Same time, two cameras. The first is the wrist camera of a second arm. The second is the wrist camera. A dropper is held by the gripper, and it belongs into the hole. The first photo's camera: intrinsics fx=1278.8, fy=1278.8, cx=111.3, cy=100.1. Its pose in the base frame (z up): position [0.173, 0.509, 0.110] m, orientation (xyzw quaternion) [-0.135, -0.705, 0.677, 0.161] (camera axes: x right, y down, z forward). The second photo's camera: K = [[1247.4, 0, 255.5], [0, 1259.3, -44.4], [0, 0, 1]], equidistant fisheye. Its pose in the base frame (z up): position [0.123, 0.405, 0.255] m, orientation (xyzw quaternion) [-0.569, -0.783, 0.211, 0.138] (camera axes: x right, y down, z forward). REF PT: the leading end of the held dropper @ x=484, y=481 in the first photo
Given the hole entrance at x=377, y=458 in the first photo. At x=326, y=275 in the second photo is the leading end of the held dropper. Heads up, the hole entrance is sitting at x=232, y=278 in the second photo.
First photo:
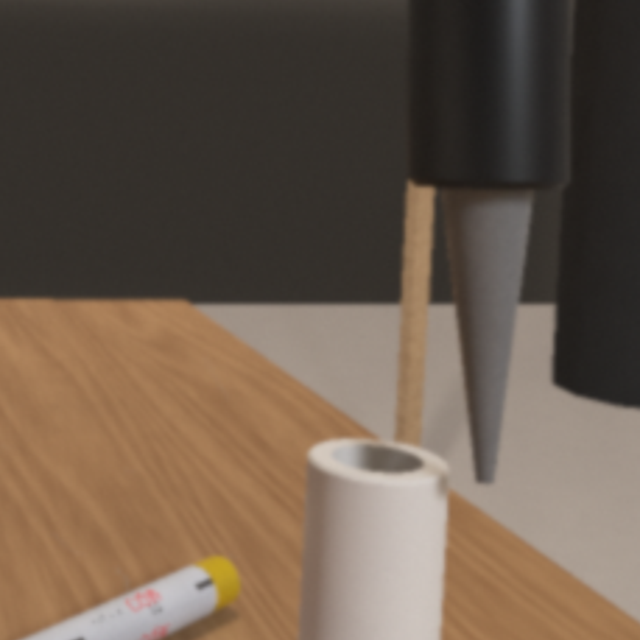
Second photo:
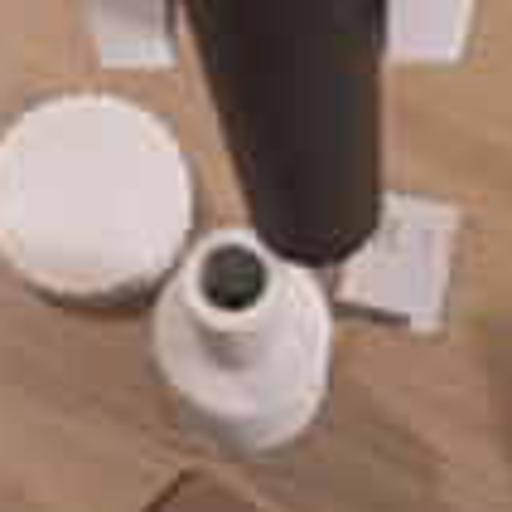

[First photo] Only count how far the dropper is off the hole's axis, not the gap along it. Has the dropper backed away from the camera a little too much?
No
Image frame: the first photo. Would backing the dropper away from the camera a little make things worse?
No
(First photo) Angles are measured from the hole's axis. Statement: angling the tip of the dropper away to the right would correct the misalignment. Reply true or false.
false
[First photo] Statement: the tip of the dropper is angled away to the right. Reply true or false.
true
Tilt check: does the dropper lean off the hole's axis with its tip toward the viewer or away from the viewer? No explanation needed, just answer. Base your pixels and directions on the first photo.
toward
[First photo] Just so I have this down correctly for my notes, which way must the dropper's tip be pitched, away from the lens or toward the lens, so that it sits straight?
Away
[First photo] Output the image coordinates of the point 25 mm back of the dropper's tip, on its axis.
x=486, y=260
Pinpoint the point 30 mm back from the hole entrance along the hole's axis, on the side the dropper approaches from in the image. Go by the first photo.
x=390, y=213
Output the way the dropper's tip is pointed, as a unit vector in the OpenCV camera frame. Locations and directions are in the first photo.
[-0.02, 1.00, -0.04]
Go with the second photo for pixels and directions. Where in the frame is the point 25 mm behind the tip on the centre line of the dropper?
x=318, y=224
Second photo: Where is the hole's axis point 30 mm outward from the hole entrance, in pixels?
x=223, y=222
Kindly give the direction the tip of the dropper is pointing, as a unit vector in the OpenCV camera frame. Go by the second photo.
[0.10, 0.51, 0.85]
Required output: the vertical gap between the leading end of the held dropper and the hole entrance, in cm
0.1 cm
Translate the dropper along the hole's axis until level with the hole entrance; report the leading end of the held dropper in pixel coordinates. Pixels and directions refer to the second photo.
x=325, y=277
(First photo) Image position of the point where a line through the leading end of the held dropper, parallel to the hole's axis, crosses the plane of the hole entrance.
x=484, y=492
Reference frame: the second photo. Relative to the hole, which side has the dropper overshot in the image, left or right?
Right
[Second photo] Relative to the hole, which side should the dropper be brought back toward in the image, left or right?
Left
